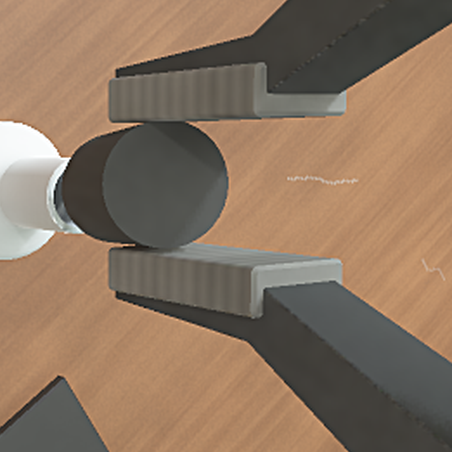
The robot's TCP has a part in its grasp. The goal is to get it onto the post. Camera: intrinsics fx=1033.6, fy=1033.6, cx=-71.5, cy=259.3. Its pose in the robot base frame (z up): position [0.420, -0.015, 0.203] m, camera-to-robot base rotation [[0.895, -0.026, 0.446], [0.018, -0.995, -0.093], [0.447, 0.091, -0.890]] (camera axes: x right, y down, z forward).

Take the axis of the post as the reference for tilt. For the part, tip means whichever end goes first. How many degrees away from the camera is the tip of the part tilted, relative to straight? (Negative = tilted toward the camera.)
22°
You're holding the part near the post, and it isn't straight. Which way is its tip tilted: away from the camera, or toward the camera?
away
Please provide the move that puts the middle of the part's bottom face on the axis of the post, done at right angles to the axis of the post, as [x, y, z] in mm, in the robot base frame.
[0.2, -1.6, 0.0]
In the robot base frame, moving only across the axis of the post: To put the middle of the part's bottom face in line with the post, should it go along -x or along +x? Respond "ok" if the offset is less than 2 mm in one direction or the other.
ok
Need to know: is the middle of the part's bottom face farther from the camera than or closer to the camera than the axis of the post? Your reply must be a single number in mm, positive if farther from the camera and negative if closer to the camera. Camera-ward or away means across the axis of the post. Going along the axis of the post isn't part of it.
0
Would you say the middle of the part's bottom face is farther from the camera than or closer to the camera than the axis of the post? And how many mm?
0 mm
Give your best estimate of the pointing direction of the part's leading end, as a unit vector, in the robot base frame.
[0.37, -0.05, -0.93]
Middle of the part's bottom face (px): (114,188)
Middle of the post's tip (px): (79,196)
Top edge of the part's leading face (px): (117,133)
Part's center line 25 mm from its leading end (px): (165,184)
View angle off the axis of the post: 35°
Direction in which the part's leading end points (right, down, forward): [-0.09, -0.05, 1.00]
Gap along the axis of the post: 10 mm
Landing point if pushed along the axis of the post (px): (79,186)
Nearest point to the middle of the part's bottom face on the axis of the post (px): (115,198)
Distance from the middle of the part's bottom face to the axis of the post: 2 mm
